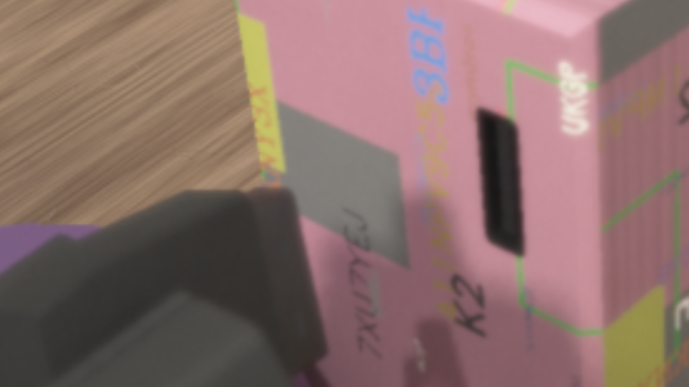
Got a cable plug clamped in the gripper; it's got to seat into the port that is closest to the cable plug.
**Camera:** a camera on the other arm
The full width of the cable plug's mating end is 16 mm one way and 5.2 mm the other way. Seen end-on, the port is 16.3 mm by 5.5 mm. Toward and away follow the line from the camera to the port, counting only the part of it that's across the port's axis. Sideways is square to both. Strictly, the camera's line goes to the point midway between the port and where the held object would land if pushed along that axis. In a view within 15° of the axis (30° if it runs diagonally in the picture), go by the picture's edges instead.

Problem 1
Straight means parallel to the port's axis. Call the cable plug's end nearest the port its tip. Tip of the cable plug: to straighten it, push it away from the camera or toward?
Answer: Toward
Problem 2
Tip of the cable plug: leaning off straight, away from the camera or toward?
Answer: Away
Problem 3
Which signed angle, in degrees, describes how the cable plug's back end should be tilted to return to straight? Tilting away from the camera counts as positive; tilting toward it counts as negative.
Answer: +13°
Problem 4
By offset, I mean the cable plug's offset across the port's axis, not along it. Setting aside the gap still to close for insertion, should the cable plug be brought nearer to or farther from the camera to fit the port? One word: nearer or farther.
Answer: nearer
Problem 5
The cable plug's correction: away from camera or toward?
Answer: Toward the camera.
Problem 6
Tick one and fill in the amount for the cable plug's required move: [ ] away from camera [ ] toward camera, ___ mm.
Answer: Toward camera, 2 mm
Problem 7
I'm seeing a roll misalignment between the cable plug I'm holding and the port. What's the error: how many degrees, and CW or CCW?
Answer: 17° CCW
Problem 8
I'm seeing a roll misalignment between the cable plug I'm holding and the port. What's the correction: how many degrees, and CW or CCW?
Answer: 17° CW
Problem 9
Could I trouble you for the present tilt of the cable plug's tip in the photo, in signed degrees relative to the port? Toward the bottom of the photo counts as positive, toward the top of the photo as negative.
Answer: +3°
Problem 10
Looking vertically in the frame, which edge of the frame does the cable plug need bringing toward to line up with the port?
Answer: The bottom edge
